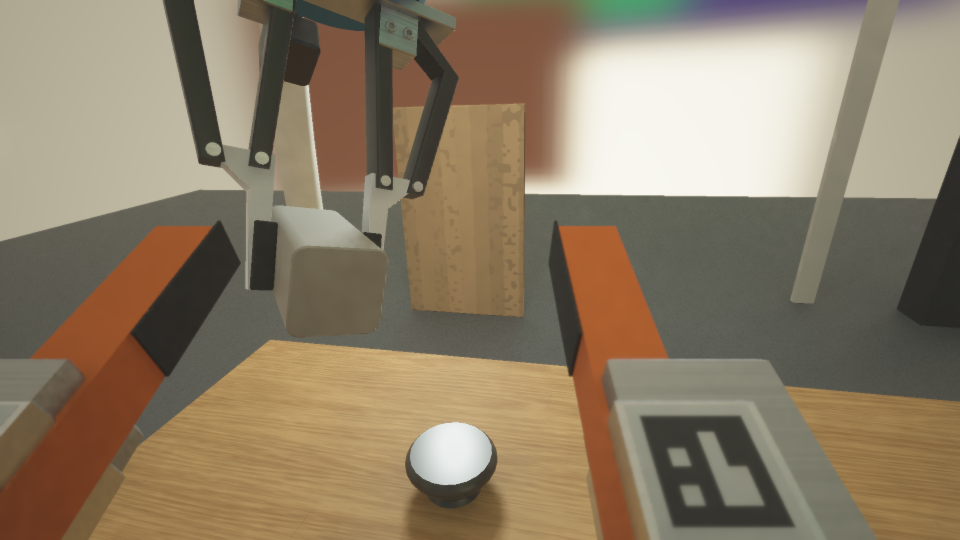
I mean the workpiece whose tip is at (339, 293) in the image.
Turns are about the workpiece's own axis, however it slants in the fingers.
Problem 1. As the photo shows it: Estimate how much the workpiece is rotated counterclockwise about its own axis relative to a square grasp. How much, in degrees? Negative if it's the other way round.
2

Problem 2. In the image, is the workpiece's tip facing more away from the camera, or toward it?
toward

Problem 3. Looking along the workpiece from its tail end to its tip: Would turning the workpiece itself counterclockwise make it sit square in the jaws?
yes

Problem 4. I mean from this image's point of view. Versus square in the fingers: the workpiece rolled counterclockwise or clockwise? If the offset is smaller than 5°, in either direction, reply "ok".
ok
